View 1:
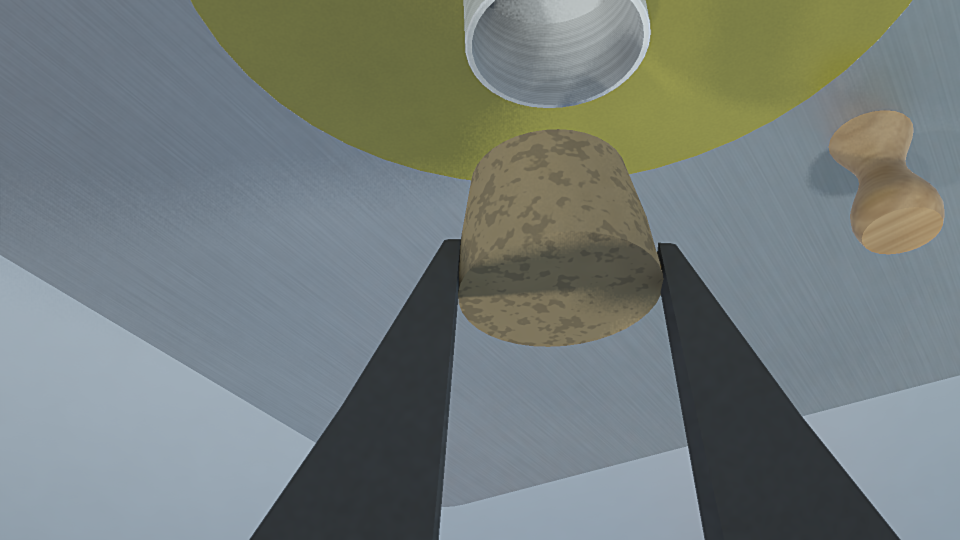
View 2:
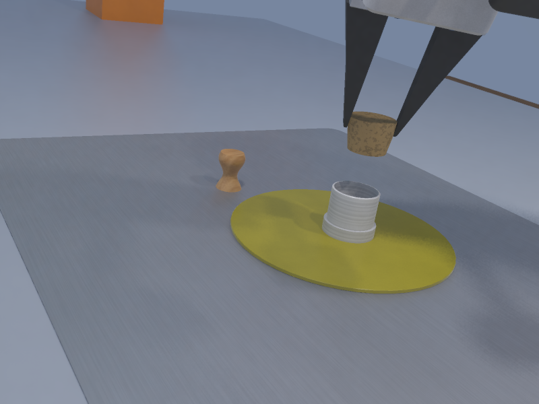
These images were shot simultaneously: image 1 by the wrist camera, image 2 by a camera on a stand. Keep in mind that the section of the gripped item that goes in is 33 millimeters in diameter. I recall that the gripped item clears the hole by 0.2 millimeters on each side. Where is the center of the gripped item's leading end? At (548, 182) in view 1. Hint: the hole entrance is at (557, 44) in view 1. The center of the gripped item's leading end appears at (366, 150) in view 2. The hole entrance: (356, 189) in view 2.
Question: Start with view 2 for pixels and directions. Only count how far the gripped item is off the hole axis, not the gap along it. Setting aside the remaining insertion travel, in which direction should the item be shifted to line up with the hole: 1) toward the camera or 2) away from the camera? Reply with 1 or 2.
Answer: 1

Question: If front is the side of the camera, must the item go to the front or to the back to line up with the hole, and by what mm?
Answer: To the front, 8.1 mm.
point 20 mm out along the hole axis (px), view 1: (566, 120)
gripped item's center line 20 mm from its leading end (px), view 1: (558, 271)
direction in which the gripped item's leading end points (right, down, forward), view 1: [-0.05, -0.82, 0.58]
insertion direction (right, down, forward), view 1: [-0.04, -0.82, 0.58]
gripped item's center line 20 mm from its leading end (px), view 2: (371, 124)
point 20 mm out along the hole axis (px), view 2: (361, 163)
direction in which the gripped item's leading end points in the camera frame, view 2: [-0.13, 0.92, 0.38]
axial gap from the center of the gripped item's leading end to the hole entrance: 28.5 mm
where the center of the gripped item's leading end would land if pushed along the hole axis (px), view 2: (359, 186)
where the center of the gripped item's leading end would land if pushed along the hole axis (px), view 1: (538, 73)
